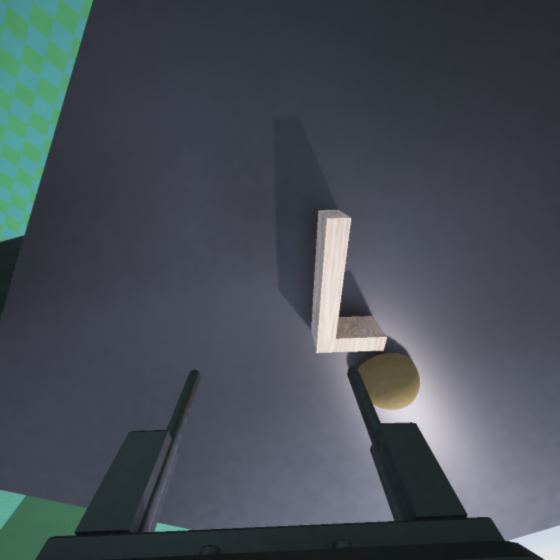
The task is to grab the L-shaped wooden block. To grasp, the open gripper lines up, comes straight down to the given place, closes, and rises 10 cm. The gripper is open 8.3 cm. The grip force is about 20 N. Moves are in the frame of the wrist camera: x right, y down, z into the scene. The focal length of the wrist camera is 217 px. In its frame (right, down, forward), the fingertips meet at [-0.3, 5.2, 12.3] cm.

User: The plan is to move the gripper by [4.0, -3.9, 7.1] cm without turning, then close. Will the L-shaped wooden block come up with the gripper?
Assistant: Yes
